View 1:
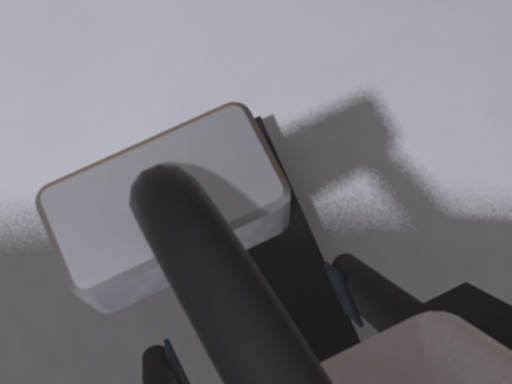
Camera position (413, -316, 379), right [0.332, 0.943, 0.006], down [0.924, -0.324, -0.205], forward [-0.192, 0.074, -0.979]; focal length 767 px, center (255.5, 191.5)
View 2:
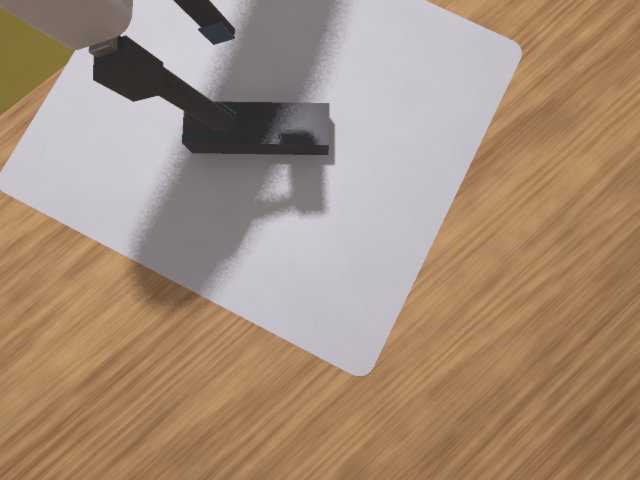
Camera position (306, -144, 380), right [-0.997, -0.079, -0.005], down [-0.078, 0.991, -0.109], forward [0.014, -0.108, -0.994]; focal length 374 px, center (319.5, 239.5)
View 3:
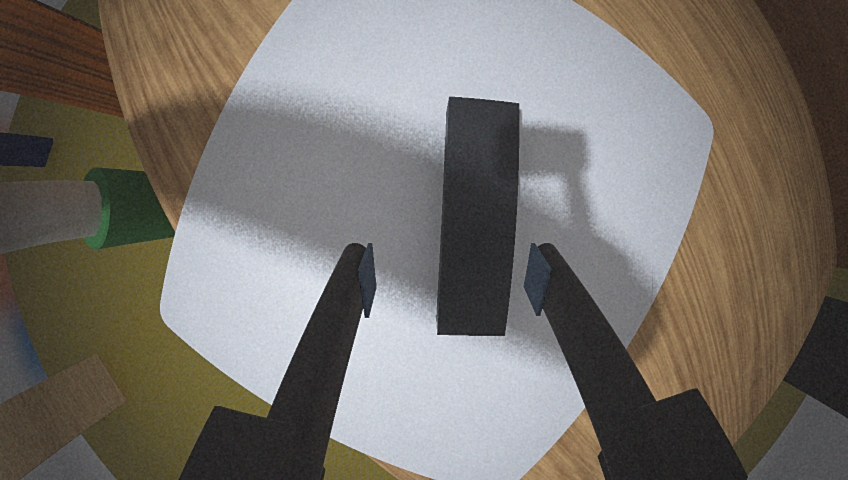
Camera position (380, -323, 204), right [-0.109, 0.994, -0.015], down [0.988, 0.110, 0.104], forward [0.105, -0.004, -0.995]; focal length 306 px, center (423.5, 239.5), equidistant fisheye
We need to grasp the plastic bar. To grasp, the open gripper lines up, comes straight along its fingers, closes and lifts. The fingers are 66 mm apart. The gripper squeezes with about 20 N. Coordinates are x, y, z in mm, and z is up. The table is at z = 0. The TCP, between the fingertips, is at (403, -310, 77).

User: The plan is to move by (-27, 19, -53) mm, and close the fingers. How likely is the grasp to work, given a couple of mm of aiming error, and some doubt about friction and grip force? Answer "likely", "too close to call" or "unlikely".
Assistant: likely

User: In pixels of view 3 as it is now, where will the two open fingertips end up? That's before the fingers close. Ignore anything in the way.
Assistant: (426, 207) and (534, 208)

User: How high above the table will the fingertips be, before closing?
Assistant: 24 mm

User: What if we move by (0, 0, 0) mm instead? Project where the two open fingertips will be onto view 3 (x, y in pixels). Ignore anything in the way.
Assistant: (374, 265) and (526, 265)

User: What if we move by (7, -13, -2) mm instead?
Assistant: (345, 276) and (495, 277)
